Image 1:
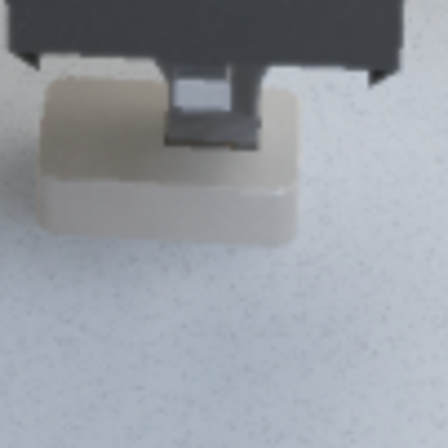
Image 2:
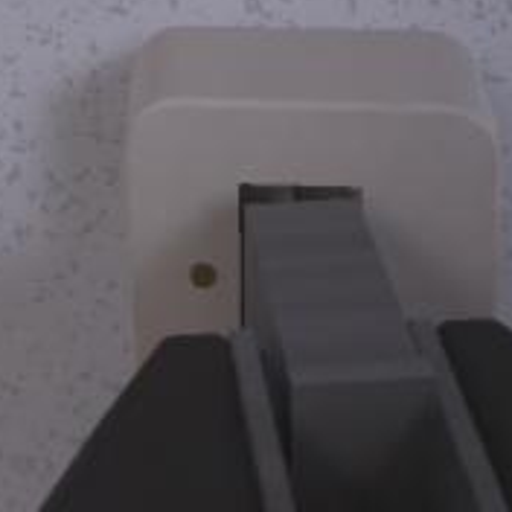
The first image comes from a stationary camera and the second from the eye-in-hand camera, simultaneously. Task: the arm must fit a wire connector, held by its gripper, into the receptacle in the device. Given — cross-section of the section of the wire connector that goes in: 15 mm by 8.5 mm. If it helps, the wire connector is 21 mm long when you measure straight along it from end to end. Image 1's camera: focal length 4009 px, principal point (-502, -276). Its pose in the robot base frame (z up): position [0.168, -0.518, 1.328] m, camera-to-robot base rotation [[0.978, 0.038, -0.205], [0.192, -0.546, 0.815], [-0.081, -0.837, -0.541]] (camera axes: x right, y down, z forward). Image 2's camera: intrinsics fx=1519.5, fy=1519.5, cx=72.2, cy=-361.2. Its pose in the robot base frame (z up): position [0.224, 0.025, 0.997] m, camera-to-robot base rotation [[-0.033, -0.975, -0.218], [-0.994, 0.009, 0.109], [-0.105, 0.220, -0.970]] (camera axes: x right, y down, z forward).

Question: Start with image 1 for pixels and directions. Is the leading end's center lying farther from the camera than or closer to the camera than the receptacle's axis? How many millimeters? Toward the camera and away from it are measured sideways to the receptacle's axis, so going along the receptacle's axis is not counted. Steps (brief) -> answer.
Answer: Image 1: leading end at (214, 123), receptacle at (212, 131)
Image 2: leading end at (299, 288), receptacle at (300, 277)
Let g be the gap along the axis, d the offset away from image 1's camera, and s the offset to the right in image 1
s ≈ 0.2 mm
In image 1 it looks 1.3 mm out along the axis: 0.78 g + 0.63 d = 1.3
In image 2 it looks -0.1 mm across the axis (right is positive): -1.0 d + 0.02 s = -0.1
Solving: g = 1.6 mm, d = 0.1 mm
So: farther, 0.1 mm
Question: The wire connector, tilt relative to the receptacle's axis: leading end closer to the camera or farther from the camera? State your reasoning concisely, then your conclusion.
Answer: If it were straight, the wire connector would be seen about 51° from end-on
It's seen about 43° from end-on
Its tail end leans 51 - 43 = 8° closer to the camera, so its leading end points farther from the camera
So: farther
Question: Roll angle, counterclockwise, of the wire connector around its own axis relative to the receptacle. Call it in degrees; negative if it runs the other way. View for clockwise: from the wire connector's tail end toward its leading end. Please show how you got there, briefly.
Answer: Across its leading end, its midline runs from (169, 121) to (259, 126)
Matched to the receptacle, that would run from (169, 121) to (259, 126)
So it's rolled about 0°
So: 0
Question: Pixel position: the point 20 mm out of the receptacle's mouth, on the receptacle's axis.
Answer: (214, 37)
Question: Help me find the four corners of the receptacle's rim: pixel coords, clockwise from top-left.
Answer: (167, 111), (261, 116), (259, 151), (164, 145)
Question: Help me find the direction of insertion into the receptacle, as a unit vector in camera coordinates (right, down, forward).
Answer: [0.08, 0.84, 0.54]
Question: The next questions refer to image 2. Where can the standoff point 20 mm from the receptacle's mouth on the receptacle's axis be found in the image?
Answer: (313, 473)
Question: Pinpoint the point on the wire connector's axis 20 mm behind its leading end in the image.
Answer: (360, 488)
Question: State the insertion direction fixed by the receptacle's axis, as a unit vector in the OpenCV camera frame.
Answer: [0.10, -0.22, 0.97]
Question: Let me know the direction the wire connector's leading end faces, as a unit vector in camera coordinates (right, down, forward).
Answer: [-0.05, -0.21, 0.98]
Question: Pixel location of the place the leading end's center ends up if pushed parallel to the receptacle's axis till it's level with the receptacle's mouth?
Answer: (299, 275)
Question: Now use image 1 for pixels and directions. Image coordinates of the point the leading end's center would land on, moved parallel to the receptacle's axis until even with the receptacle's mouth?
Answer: (214, 131)
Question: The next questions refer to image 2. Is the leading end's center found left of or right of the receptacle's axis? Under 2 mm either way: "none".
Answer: none
